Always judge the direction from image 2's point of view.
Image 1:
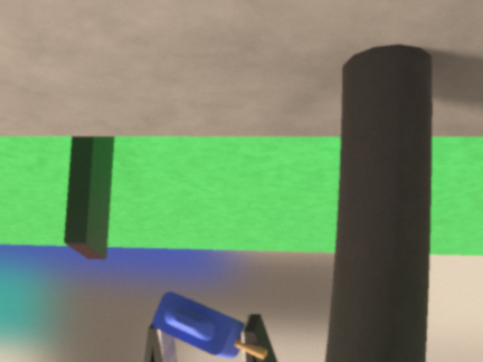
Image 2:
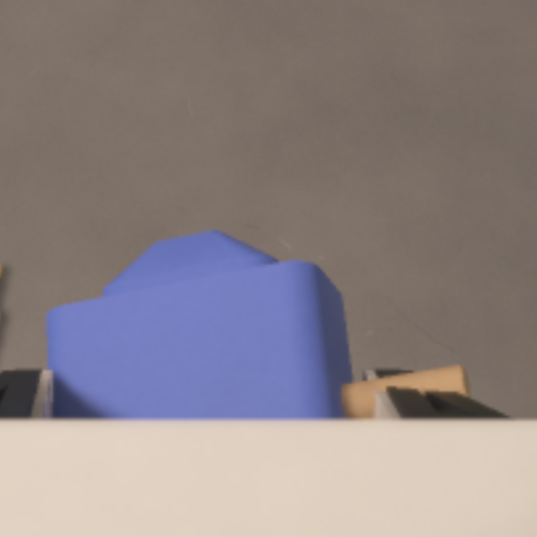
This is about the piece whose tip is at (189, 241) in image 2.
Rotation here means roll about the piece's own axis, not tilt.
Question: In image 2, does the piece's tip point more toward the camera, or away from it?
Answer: Away

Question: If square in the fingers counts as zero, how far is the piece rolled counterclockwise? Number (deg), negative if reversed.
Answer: 22
